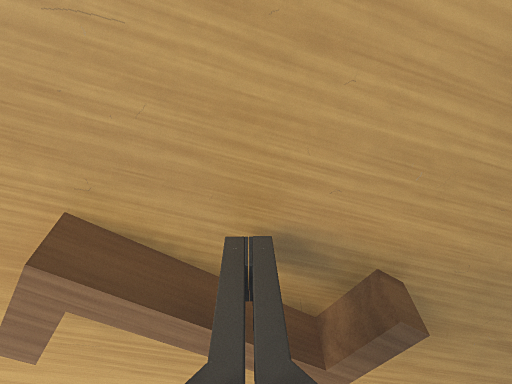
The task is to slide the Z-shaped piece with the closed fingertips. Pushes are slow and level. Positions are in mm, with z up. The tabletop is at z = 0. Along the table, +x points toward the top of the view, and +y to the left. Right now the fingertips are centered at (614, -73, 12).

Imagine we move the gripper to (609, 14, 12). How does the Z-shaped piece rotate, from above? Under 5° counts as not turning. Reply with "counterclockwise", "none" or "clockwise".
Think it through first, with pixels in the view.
The push goes from (248, 255) to (34, 267).
In the view, it goes mostly left.
The center of mass is at (213, 315). Projected to the push's height, it's at (213, 310).
The push's line passes above the center of mass.
Pushing left, above the center of mass, turns it counterclockwise.
Answer: counterclockwise
